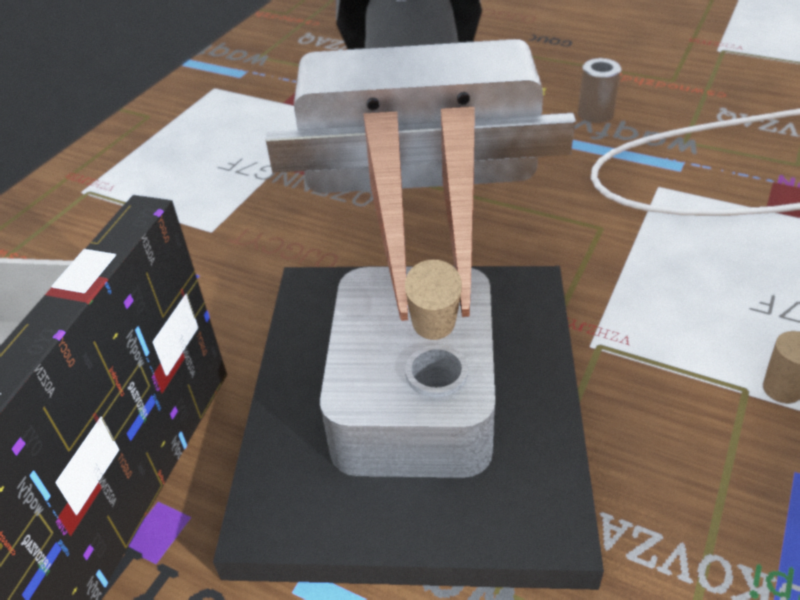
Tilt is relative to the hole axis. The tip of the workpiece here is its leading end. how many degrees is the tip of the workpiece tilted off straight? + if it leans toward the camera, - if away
-18°

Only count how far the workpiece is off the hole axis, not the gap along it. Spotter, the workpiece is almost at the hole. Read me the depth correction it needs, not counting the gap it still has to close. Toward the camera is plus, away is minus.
+5 mm

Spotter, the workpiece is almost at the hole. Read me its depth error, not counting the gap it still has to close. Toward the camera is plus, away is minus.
-5 mm
